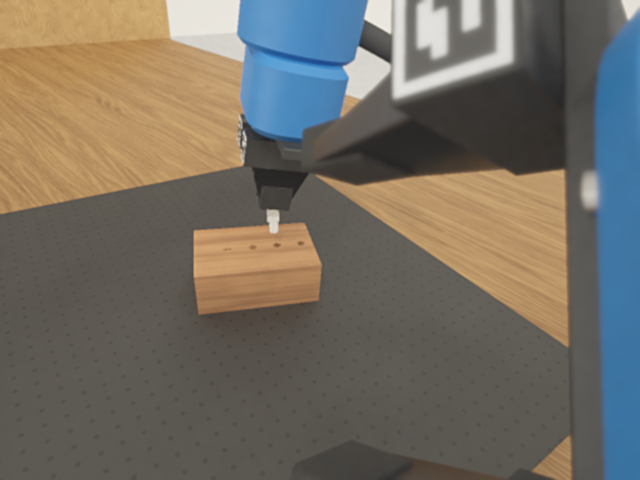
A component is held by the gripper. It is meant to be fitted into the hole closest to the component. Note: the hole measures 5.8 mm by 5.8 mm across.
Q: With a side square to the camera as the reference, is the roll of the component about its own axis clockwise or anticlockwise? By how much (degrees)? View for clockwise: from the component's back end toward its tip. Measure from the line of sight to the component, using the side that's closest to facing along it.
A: Unclear from this view: probably between 23° clockwise and 29° anticlockwise. A closer look or another angle would help.
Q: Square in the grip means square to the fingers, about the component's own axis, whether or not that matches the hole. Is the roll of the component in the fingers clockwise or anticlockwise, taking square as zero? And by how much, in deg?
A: Unclear from this view: probably between 46° clockwise and 6° anticlockwise. I'd look again from closer, or from another side.
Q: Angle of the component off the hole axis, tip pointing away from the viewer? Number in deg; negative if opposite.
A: -17
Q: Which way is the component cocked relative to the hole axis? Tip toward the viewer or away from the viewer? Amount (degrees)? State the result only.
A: toward, 17°
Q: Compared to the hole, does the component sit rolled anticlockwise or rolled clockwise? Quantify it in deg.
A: Hard to tell from this view: probably between 28° clockwise and 24° anticlockwise. I'd look again from closer, or from another side.
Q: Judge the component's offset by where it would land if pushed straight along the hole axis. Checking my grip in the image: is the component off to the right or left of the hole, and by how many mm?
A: Left, 2.1 mm
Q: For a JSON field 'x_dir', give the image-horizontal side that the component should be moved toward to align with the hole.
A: right
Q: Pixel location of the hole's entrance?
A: (277, 245)
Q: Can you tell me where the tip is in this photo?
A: (274, 231)
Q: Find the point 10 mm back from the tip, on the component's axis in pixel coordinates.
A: (273, 217)
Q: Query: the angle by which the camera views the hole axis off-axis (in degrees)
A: 56°
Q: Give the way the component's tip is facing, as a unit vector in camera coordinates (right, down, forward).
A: [0.03, 0.96, 0.29]
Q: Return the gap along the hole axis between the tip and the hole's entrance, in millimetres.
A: 12.1 mm
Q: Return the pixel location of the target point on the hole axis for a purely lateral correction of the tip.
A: (277, 230)
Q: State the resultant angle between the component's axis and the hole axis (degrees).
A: 17°
